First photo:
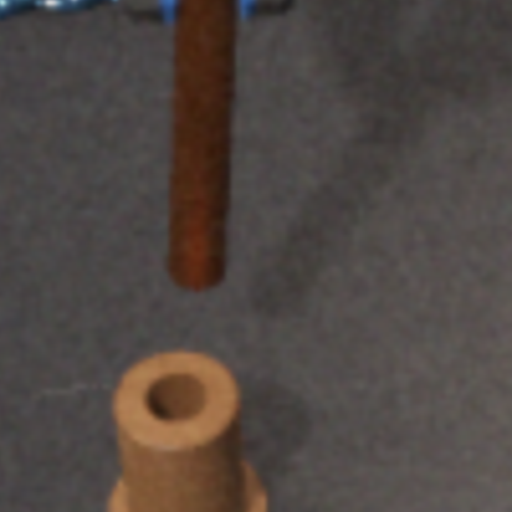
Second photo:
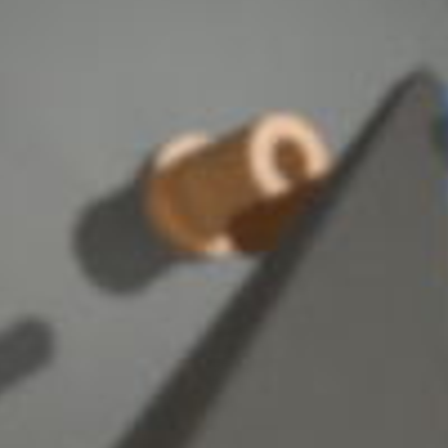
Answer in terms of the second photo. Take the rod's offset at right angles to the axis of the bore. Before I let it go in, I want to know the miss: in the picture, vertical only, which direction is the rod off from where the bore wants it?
Down
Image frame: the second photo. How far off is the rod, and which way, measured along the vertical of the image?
7.0 mm toward the bottom
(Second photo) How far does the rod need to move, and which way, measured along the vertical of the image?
7.0 mm toward the top
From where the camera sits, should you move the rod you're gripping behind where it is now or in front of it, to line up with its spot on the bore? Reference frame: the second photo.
Behind
